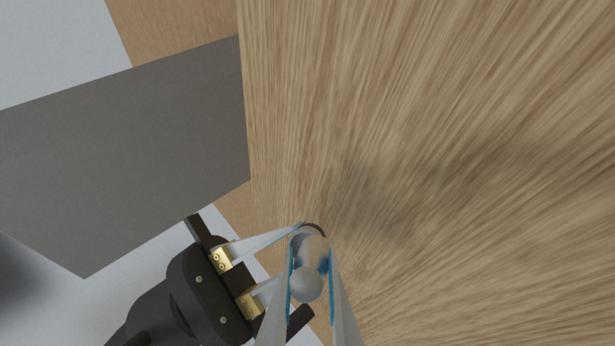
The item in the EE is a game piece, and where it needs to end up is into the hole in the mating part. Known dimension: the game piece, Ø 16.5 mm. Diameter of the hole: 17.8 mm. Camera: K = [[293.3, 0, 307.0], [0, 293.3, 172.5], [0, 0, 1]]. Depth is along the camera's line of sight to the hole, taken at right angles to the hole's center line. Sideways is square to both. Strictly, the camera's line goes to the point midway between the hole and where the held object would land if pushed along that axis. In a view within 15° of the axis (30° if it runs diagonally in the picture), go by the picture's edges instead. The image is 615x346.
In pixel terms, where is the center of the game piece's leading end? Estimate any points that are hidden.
[316, 248]
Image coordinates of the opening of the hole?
[304, 247]
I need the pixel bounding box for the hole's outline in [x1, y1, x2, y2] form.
[289, 232, 319, 262]
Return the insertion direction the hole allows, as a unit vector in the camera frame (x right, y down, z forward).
[0.15, -0.01, 0.99]
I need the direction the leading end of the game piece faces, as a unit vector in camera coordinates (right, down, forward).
[0.16, -0.20, 0.97]
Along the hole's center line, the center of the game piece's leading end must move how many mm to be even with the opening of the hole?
15.6 mm
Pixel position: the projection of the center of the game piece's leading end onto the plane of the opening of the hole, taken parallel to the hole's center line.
[319, 241]
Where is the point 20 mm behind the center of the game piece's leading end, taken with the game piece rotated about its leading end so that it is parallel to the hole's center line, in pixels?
[311, 259]
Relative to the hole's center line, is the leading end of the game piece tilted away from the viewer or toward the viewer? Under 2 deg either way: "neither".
Toward
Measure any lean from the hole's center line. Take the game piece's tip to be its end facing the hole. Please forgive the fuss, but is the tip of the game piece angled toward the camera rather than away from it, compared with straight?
Yes
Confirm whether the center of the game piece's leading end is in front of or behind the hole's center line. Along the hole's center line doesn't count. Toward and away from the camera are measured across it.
In front
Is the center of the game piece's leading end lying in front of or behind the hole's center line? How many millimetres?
7.5 mm in front
